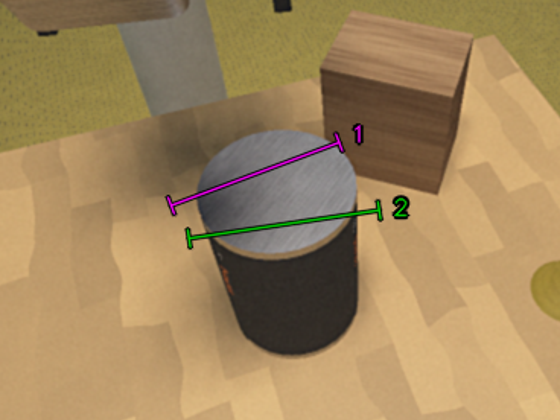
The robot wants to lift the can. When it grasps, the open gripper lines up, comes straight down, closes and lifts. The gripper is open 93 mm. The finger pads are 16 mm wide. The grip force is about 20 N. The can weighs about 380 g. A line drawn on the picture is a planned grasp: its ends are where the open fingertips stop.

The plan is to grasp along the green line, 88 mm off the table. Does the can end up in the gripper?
Yes.
